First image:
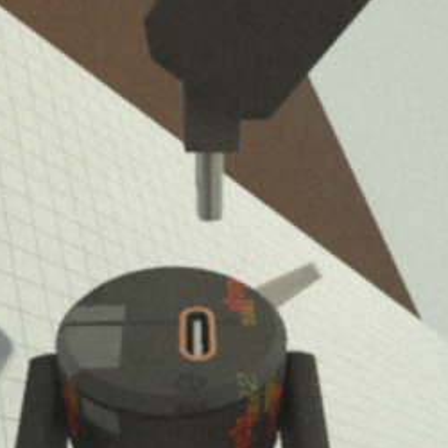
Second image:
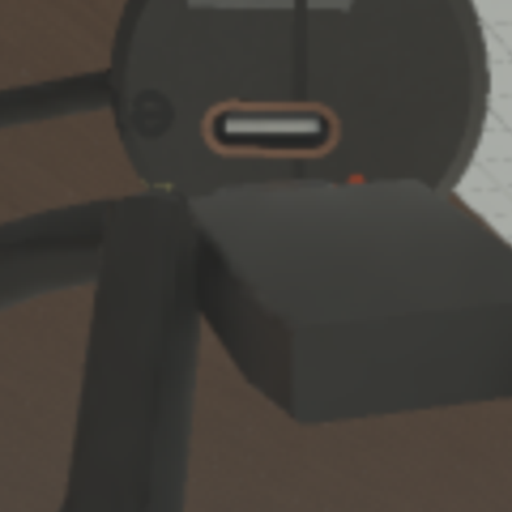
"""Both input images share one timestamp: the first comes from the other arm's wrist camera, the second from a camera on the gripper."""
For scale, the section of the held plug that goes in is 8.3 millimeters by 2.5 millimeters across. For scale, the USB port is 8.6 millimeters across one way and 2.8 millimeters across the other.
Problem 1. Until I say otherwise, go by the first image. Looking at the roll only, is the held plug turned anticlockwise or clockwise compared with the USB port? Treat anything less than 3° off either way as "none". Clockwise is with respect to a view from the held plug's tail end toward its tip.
none

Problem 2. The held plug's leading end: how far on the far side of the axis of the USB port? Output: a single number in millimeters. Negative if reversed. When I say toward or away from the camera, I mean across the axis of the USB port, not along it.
1.2

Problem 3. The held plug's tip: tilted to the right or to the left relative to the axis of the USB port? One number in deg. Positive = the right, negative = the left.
0.4

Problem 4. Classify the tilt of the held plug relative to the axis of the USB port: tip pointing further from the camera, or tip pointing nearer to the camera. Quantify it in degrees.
18.5° nearer
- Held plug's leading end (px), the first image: (208, 214)
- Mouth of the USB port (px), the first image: (197, 332)
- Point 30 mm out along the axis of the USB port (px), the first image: (196, 74)
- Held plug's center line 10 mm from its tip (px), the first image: (208, 115)
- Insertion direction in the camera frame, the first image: [0.02, 0.81, 0.59]
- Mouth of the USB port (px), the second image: (271, 129)
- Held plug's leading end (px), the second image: (272, 200)
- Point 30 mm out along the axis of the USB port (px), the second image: (231, 249)
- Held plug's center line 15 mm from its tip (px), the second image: (340, 268)
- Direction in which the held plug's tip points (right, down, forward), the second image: [-0.33, -0.17, 0.93]
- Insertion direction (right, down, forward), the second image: [-0.02, -0.17, 0.99]
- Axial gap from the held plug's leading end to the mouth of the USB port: 14.9 mm
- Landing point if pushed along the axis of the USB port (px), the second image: (287, 146)
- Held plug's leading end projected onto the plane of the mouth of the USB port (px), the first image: (208, 326)

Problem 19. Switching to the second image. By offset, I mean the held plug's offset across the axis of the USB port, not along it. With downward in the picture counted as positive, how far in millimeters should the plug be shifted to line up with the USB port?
-1.3 mm

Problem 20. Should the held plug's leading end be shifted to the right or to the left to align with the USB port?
Left

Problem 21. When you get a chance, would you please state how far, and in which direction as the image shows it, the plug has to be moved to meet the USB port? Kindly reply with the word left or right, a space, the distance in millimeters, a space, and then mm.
left 1.1 mm

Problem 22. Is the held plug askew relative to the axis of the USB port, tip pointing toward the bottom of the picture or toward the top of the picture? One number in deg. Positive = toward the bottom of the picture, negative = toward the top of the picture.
-0.5
